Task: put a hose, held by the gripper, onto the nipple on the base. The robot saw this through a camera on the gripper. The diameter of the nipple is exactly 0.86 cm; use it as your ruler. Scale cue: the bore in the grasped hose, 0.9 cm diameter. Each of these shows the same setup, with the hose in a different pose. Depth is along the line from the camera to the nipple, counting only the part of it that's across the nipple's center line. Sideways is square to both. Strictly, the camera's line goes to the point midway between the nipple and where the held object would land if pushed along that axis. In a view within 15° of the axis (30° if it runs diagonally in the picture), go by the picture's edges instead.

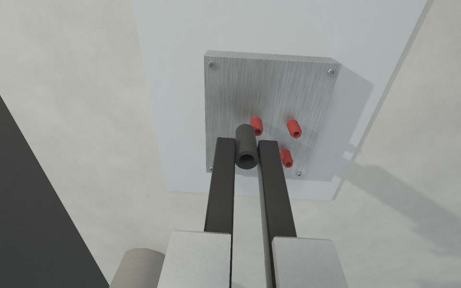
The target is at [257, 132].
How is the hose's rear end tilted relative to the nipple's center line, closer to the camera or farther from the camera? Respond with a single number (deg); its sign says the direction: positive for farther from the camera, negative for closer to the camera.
0.0
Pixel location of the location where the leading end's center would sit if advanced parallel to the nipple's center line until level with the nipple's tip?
[245, 132]

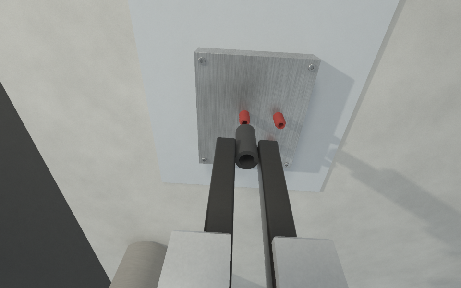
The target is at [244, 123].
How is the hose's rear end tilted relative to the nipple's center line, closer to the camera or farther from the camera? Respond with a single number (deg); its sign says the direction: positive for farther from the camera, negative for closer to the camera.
0.0
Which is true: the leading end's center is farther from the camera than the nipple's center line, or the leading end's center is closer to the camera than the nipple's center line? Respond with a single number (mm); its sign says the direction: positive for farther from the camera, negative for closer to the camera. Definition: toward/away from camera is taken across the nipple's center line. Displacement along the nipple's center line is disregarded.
0
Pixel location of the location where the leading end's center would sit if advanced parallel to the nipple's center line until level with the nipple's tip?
[244, 123]

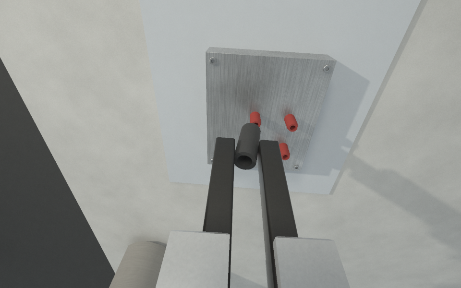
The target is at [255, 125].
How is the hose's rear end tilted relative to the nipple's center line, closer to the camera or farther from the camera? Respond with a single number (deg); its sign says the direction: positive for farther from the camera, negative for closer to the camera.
+2.2
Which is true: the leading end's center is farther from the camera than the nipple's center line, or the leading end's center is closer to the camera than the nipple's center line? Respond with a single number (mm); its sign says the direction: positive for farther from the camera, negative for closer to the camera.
-1
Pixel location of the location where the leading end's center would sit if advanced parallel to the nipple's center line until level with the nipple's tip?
[250, 123]

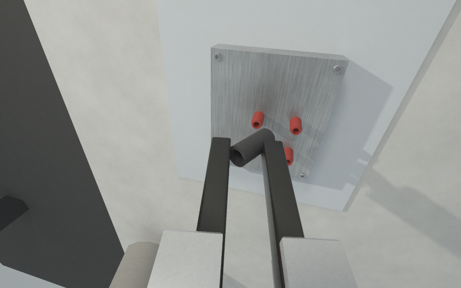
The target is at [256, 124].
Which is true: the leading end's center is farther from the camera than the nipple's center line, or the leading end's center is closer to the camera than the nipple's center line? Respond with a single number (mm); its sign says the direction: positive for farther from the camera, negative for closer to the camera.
+4
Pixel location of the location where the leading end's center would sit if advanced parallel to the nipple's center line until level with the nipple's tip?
[267, 132]

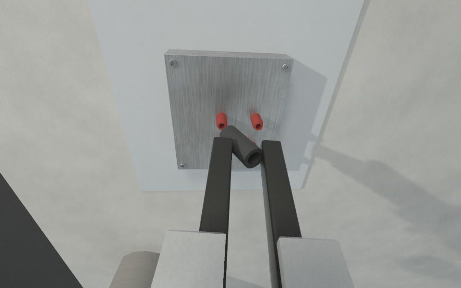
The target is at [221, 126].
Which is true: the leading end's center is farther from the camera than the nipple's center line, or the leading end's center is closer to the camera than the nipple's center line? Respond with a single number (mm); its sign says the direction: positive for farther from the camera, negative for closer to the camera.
0
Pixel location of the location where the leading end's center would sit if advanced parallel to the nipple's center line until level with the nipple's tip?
[227, 126]

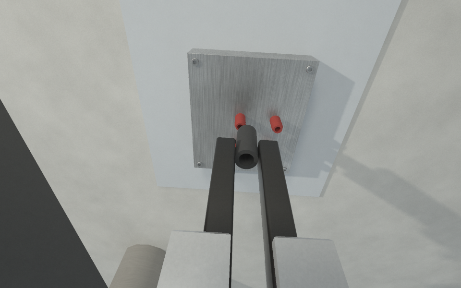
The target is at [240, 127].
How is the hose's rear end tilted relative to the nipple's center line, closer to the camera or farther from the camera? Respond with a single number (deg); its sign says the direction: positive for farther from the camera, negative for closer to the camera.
-2.0
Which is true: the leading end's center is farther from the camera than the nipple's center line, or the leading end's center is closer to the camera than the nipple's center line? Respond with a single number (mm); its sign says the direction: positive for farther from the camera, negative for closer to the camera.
+2
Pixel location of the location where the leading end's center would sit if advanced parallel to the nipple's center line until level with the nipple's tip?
[246, 128]

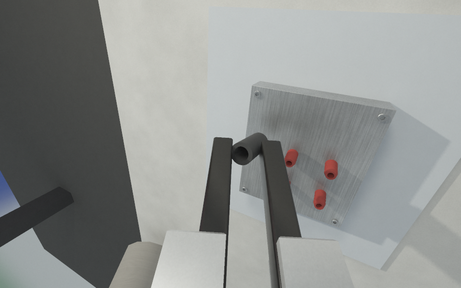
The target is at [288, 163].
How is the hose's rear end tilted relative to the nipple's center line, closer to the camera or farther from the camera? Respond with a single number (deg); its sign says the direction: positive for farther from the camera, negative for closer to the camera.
-10.0
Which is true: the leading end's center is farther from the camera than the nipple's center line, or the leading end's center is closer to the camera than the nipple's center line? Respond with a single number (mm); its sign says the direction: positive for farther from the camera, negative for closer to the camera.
-5
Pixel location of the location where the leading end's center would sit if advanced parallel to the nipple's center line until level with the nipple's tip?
[259, 140]

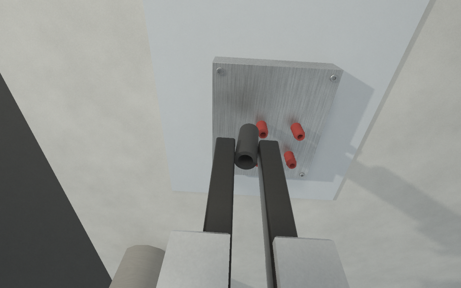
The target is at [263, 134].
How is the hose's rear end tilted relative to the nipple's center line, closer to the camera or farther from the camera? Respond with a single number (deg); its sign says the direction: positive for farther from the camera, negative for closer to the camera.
+0.5
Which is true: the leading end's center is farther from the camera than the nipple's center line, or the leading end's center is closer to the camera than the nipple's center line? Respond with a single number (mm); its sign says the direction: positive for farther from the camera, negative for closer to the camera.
-8
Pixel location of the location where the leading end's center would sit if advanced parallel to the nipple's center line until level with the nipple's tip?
[248, 128]
